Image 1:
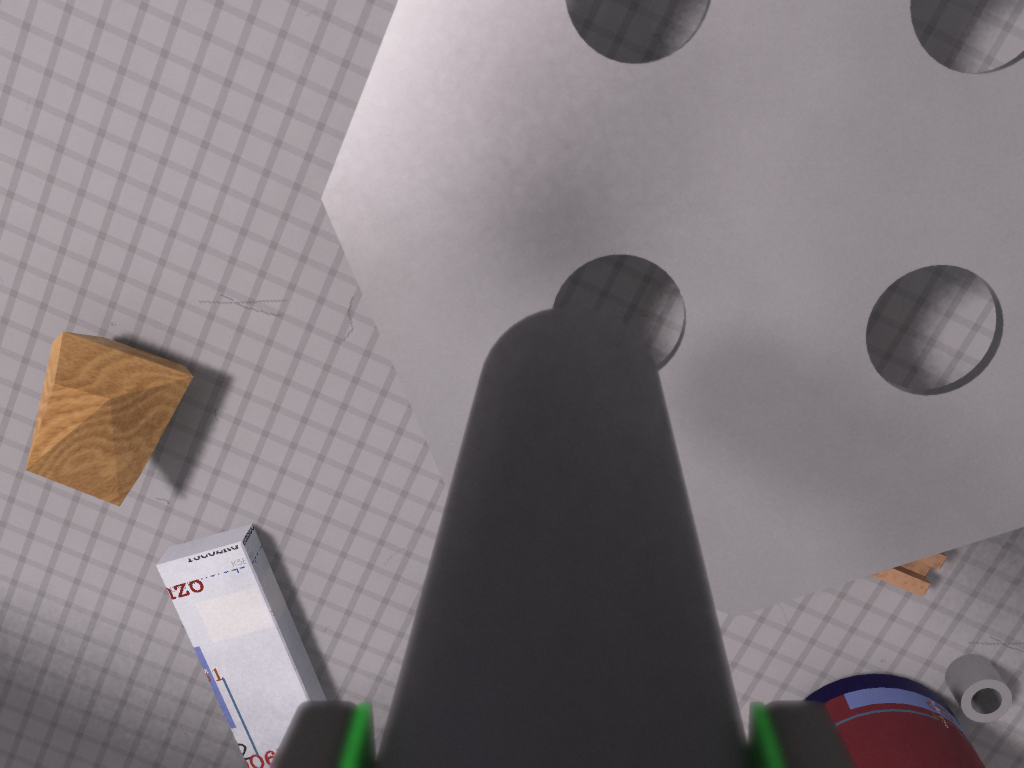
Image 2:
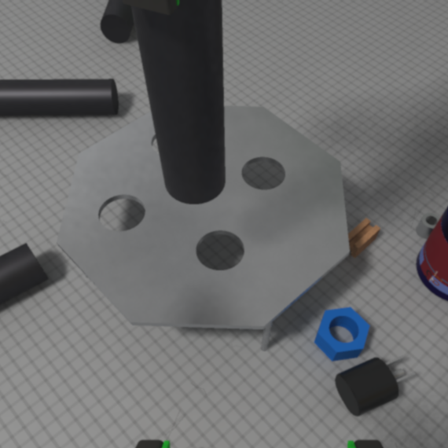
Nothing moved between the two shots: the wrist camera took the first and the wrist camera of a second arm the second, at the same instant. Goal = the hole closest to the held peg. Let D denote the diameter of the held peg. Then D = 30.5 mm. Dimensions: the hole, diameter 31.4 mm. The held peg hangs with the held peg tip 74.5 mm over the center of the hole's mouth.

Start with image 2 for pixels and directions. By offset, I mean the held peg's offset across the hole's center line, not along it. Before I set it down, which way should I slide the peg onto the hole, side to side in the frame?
Right
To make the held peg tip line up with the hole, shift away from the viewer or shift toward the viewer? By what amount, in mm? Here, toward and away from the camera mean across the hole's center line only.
Away, 8.6 mm
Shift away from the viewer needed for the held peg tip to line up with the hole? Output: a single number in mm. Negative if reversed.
8.6
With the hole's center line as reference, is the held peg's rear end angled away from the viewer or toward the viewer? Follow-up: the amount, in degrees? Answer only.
Toward, 1°
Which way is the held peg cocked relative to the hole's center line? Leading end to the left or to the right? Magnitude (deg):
Right, 1°
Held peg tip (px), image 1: [569, 395]
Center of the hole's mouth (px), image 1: [618, 320]
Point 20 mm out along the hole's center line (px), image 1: [624, 344]
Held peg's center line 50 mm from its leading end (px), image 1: [567, 525]
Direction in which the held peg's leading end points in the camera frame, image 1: [0.05, -0.31, 0.95]
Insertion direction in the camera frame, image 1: [0.03, -0.31, 0.95]
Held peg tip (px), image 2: [195, 180]
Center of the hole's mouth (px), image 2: [220, 249]
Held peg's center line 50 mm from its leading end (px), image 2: [186, 96]
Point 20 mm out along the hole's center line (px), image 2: [219, 231]
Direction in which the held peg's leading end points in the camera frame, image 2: [-0.01, 0.46, 0.89]
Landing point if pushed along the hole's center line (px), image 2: [202, 262]
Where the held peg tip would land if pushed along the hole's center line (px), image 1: [563, 292]
